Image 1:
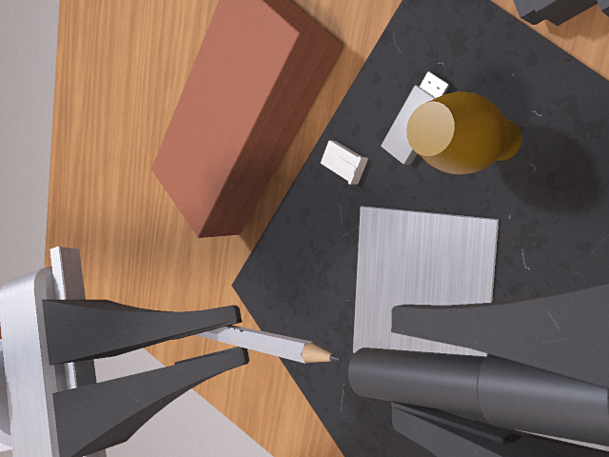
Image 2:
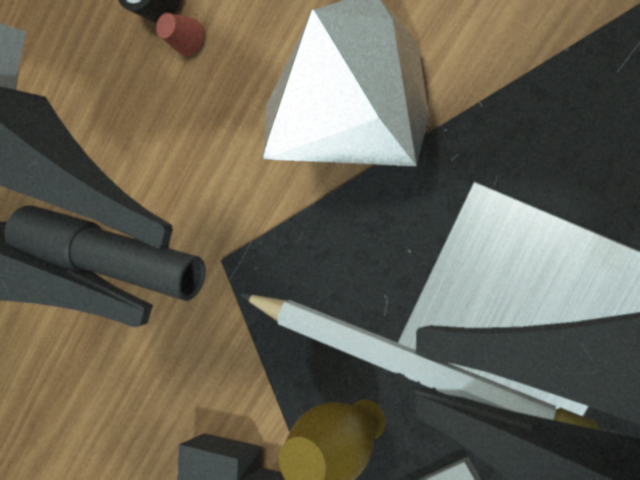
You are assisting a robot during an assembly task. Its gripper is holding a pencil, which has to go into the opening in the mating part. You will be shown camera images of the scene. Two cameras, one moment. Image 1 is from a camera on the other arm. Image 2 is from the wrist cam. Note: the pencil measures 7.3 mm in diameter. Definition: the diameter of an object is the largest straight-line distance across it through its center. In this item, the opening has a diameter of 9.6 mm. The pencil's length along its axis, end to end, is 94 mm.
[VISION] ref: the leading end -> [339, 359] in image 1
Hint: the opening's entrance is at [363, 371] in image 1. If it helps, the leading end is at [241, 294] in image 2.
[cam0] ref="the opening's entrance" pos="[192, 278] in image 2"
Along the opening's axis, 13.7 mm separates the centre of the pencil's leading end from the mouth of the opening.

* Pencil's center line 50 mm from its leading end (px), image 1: [245, 337]
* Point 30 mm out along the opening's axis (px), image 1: [294, 363]
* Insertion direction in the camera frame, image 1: [0.65, -0.11, -0.75]
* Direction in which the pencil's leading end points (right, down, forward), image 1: [0.65, -0.02, -0.76]
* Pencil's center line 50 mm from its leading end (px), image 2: [409, 362]
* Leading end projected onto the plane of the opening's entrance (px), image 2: [200, 282]
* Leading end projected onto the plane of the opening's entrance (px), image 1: [373, 363]

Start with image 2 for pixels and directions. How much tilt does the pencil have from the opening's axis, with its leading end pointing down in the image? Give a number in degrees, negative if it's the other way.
-5

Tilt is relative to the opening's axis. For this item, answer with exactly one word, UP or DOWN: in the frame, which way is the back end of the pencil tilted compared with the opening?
DOWN

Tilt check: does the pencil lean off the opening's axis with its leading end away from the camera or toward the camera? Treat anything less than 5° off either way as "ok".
ok

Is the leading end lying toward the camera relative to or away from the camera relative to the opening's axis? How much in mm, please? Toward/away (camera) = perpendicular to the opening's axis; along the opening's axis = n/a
Away, 4.6 mm

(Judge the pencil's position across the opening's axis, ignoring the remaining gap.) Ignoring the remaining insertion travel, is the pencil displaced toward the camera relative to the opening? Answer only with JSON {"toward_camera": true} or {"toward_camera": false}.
{"toward_camera": false}

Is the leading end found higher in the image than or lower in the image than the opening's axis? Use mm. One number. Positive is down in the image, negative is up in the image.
0.3
